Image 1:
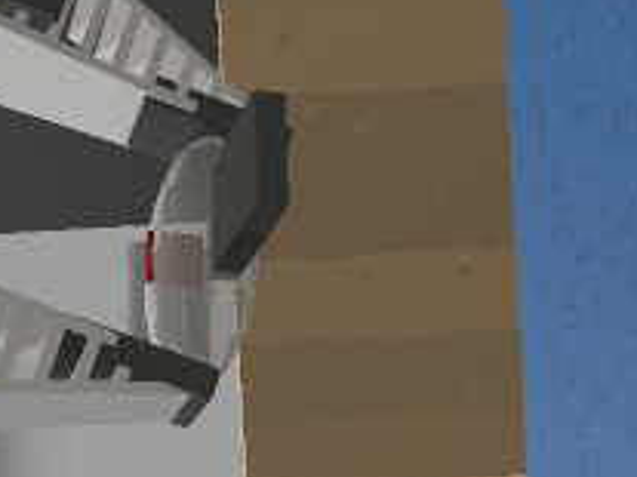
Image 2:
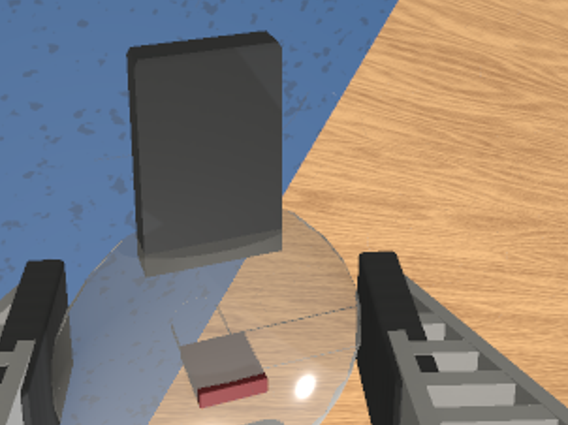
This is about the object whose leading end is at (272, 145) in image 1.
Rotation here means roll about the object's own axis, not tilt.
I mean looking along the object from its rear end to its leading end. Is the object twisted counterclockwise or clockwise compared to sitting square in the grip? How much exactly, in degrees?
clockwise, 17°
